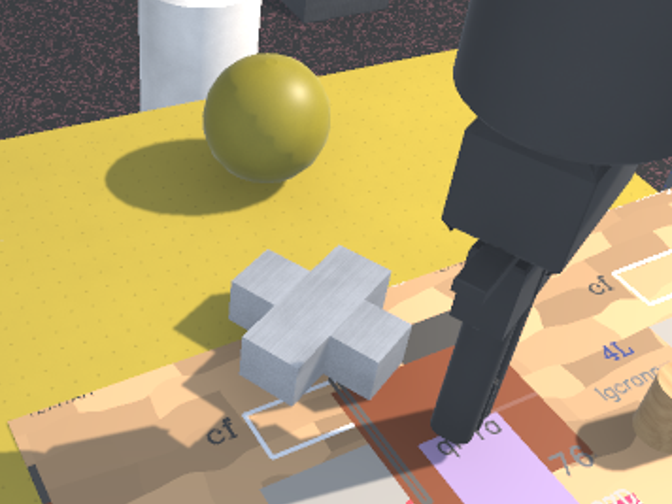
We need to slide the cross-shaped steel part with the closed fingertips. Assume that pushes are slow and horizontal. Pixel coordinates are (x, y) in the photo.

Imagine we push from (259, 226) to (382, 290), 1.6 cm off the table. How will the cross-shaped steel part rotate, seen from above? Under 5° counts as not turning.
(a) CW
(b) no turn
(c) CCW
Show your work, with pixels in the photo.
In the photo, it goes mostly right.
The center of mass is at (316, 321). Projected to the push's height, it's at (317, 317).
The push's line passes above the center of mass.
Pushing right, above the center of mass, turns it clockwise.
Answer: a
